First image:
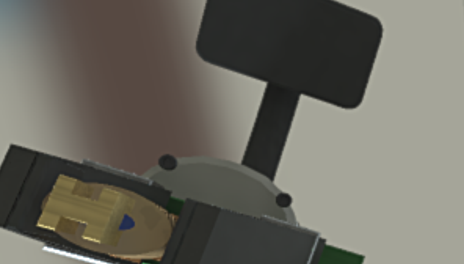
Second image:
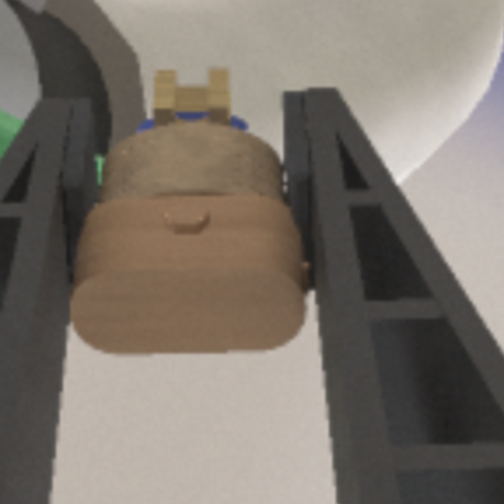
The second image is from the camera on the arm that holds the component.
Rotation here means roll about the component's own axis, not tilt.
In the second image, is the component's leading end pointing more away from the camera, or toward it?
away
